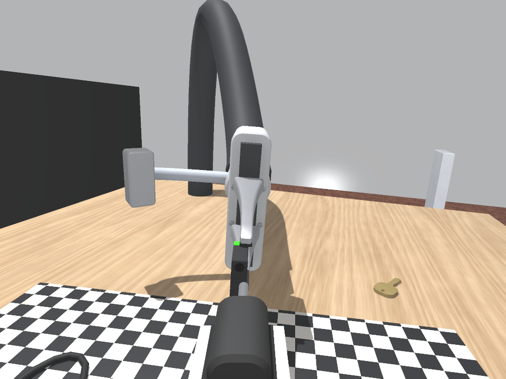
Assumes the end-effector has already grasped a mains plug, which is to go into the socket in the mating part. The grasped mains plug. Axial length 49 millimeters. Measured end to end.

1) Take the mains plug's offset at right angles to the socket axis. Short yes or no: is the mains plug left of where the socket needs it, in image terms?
No
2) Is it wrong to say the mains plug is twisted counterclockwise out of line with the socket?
No
